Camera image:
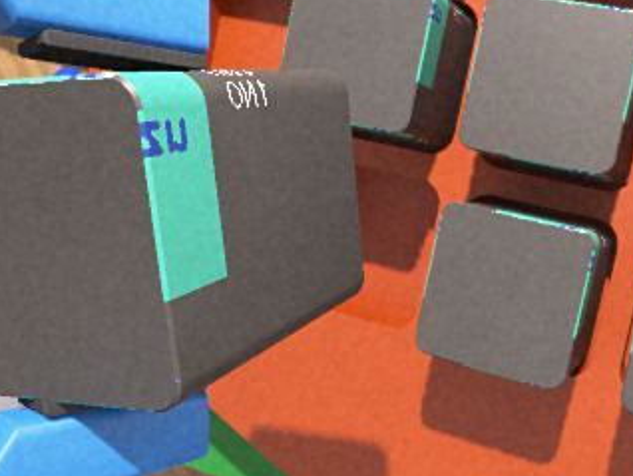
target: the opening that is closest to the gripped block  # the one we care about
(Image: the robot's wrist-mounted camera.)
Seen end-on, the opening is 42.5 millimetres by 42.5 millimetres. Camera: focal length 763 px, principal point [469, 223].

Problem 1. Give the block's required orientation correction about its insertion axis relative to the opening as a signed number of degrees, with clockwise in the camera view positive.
13°
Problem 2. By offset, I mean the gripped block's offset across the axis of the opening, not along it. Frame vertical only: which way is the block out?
Toward the top
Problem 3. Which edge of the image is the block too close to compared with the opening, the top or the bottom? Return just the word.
top
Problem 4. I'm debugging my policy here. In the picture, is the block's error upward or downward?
Upward
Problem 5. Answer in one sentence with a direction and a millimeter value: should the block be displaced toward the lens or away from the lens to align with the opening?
It should be displaced 20.8 mm away from the lens.
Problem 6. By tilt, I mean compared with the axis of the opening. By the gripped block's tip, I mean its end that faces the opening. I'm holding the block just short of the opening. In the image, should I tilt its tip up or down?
Down
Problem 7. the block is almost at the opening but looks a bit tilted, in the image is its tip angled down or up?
its tip is angled up.
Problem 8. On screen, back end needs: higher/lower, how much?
Higher, 11°
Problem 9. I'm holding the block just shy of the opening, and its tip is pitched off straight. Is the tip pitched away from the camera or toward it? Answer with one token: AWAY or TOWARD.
TOWARD
